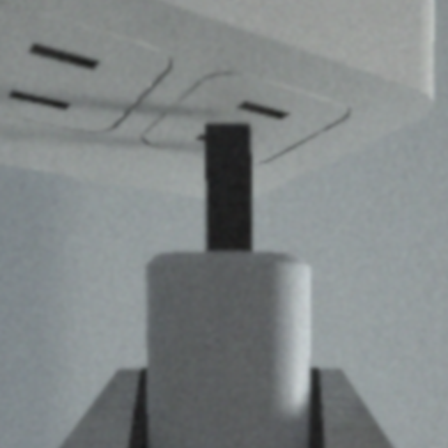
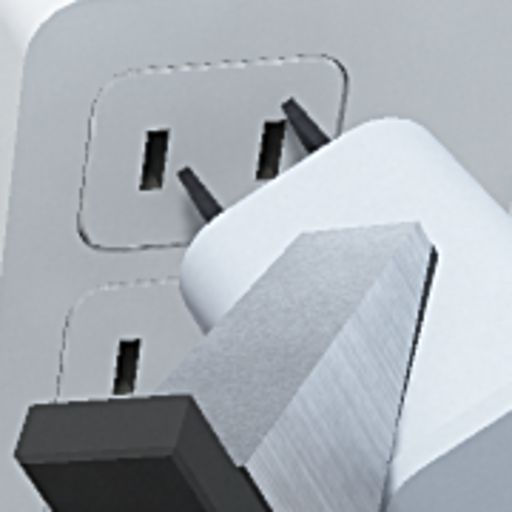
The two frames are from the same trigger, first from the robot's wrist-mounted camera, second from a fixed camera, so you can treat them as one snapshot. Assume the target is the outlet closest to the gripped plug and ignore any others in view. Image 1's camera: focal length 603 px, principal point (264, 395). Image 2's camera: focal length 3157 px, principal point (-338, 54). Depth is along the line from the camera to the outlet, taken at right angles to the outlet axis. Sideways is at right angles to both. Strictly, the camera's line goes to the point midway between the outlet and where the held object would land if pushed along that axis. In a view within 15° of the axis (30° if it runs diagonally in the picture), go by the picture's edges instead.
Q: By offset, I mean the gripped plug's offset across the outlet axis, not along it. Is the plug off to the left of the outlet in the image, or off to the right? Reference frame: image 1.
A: It's off to the left.

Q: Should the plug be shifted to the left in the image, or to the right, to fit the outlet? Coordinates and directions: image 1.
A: It should be shifted to the right.

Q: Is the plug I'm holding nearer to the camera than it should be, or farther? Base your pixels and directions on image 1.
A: It's farther than it should be.

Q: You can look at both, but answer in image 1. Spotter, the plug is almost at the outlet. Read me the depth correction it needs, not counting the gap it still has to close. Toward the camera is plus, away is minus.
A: +2.9 mm

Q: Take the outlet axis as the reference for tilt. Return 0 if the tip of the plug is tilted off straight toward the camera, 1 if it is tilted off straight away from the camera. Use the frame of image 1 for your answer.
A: 0

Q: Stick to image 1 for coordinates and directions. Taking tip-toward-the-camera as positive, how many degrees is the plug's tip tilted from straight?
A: 4 degrees

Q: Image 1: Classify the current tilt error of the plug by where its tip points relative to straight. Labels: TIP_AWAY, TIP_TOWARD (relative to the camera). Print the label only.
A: TIP_TOWARD
